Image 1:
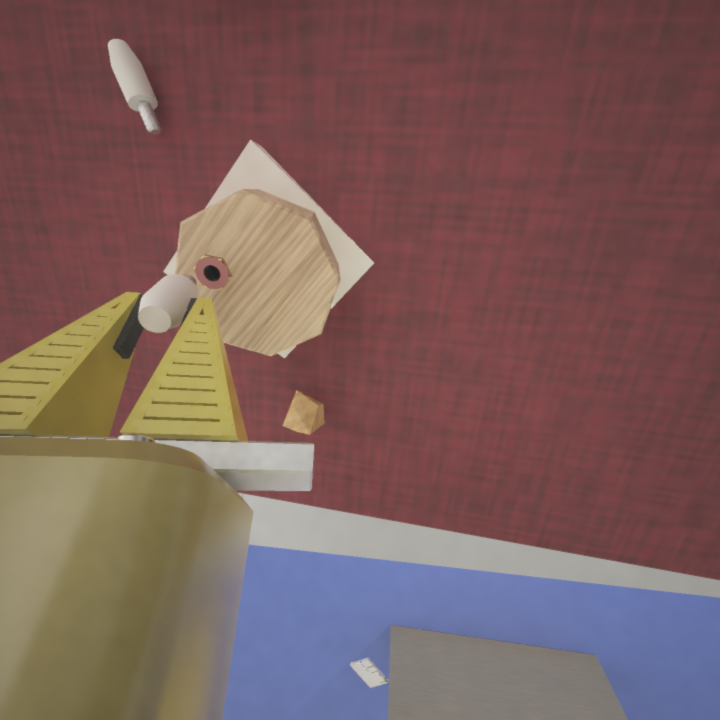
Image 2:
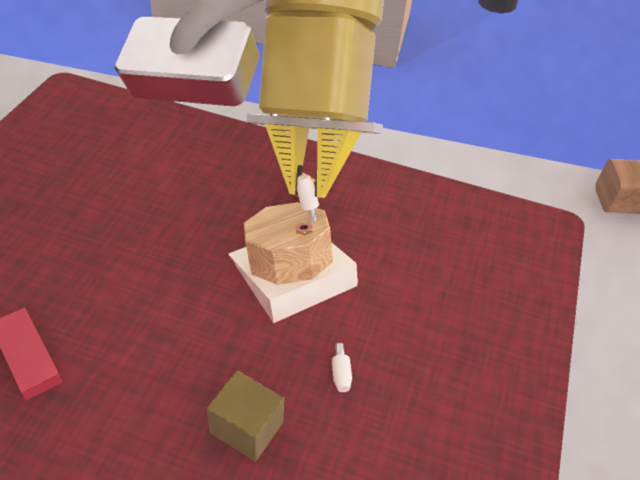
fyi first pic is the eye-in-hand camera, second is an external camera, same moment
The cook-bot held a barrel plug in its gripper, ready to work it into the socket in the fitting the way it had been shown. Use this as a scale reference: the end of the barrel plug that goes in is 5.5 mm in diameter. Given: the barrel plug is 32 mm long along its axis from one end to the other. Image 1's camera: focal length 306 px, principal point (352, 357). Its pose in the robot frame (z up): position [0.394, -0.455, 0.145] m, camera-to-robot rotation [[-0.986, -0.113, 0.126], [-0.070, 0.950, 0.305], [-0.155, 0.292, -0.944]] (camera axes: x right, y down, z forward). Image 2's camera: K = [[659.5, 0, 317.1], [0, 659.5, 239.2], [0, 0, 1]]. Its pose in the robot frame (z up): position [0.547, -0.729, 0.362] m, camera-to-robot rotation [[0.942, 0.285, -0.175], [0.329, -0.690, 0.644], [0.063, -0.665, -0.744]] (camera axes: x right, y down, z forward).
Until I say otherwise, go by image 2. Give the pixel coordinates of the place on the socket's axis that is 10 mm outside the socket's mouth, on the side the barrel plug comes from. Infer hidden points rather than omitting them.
(302, 214)

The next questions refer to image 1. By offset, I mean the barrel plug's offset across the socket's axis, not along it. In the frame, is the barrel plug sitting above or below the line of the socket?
Below

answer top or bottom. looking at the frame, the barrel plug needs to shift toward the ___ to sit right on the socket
top

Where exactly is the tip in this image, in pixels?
(188, 281)

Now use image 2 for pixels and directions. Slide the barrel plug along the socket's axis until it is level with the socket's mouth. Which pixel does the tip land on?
(314, 226)

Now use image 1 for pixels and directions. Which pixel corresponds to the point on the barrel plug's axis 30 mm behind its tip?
(157, 316)

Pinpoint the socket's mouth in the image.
(212, 273)

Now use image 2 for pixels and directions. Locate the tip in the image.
(313, 220)

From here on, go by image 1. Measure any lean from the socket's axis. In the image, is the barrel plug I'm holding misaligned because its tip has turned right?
No

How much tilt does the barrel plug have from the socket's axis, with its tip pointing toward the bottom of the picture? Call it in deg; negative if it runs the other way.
-2

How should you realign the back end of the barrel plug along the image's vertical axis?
Tilt it up

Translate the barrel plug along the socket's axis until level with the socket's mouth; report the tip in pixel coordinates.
(194, 277)

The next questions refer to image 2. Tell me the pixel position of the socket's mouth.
(304, 227)

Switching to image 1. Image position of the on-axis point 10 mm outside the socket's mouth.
(201, 281)

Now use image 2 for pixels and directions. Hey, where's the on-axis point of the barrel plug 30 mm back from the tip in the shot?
(303, 179)
